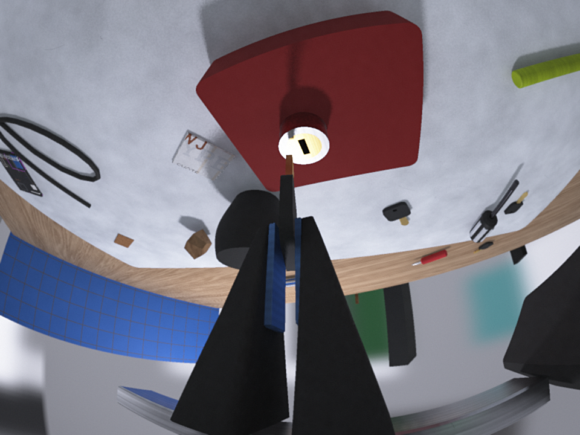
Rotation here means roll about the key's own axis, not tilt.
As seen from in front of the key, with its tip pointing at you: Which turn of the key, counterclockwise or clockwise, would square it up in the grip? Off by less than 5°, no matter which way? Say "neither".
clockwise

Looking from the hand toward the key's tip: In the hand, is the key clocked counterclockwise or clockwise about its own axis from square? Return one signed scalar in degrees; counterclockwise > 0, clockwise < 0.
-14.8

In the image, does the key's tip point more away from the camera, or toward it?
away

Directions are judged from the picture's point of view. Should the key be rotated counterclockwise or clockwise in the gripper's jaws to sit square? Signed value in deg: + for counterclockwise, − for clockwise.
14.8

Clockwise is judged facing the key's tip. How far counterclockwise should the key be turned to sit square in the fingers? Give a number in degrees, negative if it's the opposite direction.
-14.8
